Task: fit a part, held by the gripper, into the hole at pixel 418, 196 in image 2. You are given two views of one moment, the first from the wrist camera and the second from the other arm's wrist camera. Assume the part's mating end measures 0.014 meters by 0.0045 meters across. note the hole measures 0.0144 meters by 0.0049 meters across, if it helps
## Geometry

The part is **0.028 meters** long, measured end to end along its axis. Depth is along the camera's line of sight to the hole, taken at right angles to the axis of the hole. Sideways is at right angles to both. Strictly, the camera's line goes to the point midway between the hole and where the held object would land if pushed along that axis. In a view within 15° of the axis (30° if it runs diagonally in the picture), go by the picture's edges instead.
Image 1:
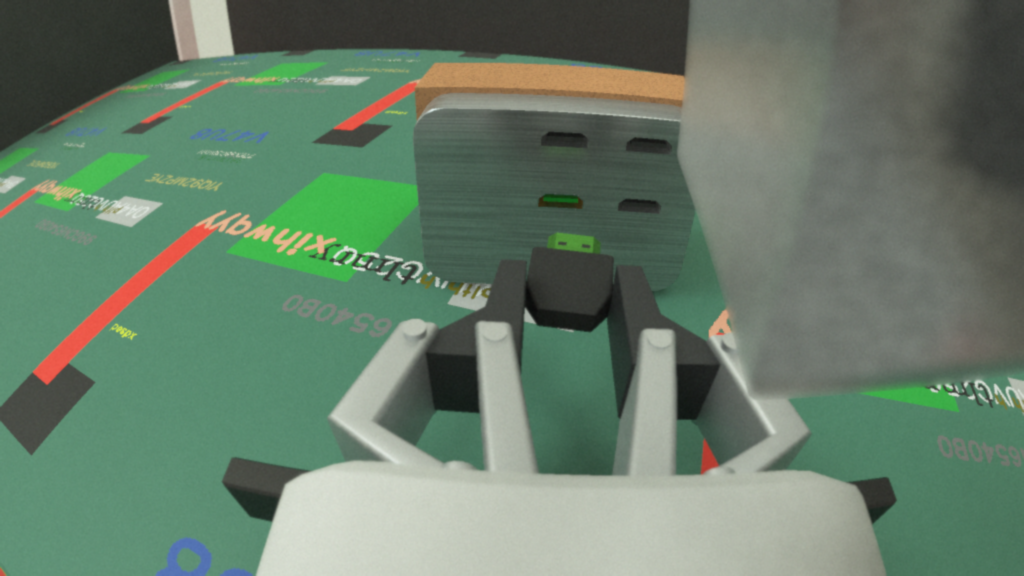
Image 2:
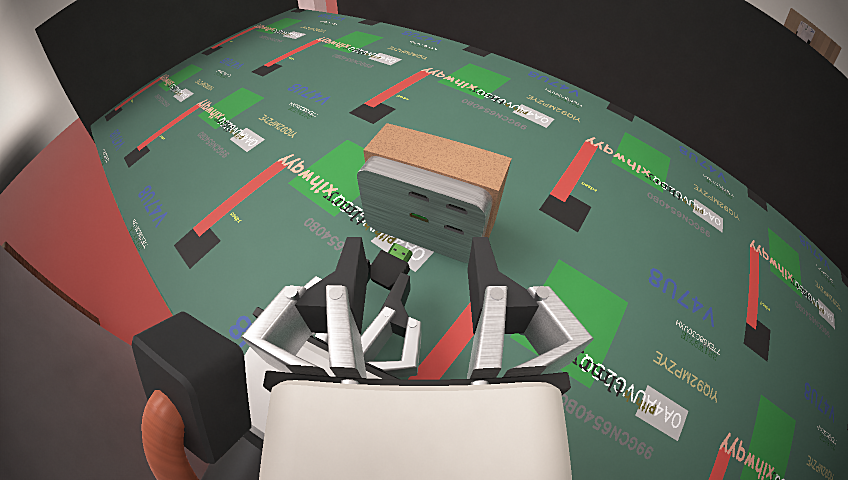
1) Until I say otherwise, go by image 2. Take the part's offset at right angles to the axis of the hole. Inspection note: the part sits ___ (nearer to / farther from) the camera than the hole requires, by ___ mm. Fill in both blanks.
Farther from, 14.7 mm
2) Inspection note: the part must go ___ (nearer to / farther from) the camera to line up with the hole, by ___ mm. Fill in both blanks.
Nearer to, 14.7 mm
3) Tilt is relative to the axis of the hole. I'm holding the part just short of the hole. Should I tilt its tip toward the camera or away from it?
Away from the camera.
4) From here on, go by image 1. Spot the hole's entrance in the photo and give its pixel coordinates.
(565,139)
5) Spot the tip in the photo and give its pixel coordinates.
(574,240)
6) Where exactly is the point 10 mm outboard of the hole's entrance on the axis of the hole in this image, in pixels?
(566,152)
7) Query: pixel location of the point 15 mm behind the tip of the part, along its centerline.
(570,280)
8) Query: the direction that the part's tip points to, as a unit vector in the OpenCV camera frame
[0.16, -0.73, 0.66]
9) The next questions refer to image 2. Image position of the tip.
(403,247)
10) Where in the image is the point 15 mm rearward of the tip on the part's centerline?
(390,267)
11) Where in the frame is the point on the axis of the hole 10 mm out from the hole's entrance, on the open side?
(412,206)
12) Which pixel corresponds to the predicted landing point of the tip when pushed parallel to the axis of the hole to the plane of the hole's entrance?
(422,214)
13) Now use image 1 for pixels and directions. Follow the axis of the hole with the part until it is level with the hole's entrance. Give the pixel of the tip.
(570,188)
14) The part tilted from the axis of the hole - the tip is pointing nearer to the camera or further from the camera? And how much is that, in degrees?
8 degrees nearer
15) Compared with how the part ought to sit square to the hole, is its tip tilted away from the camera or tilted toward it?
Toward it
